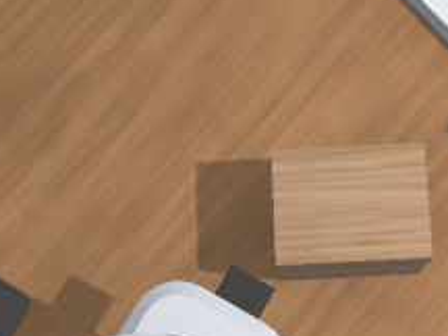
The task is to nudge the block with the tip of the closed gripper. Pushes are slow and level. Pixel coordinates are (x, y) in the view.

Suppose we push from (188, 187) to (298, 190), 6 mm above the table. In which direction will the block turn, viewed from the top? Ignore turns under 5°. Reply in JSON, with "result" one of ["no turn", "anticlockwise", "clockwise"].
{"result": "clockwise"}
